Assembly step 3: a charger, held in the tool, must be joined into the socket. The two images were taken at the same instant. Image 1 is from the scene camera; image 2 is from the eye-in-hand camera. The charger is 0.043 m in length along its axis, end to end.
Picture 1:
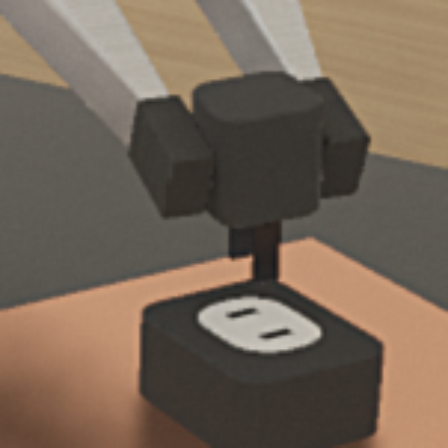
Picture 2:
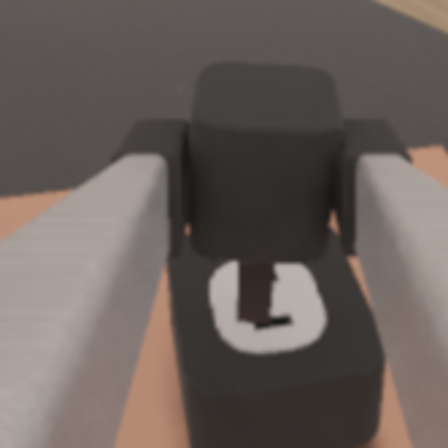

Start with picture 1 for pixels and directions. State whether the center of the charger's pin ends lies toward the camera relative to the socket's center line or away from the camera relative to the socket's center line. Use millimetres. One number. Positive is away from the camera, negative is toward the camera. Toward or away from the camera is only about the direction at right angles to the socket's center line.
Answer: 9.6

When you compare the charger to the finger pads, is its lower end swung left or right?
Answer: Right

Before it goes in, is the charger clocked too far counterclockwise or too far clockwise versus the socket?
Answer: clockwise

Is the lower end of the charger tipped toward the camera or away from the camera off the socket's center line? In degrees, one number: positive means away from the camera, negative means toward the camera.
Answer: 3.7

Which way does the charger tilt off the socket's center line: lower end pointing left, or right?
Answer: Right

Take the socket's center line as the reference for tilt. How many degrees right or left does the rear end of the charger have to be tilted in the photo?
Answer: 2.1° right.
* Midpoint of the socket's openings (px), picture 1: (258, 323)
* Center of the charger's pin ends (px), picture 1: (254, 269)
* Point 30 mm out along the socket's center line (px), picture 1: (266, 200)
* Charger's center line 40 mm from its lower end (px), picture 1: (256, 108)
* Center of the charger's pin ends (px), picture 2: (253, 298)
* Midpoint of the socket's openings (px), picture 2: (266, 299)
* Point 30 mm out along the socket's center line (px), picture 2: (266, 177)
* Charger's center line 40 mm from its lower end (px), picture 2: (266, 110)
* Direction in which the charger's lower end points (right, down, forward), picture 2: [-0.05, 0.90, 0.44]
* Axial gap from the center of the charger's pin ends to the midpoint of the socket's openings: 9.1 mm
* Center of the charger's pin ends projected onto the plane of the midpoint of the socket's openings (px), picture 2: (253, 334)
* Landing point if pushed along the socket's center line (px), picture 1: (252, 305)

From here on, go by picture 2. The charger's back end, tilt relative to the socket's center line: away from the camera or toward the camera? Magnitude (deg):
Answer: Away, 2.5 deg

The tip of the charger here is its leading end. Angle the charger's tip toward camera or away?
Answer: away

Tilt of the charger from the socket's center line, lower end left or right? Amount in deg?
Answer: Left, 3.5 deg

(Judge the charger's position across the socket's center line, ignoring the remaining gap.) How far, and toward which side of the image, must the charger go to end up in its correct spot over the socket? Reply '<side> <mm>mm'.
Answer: right 2.5mm
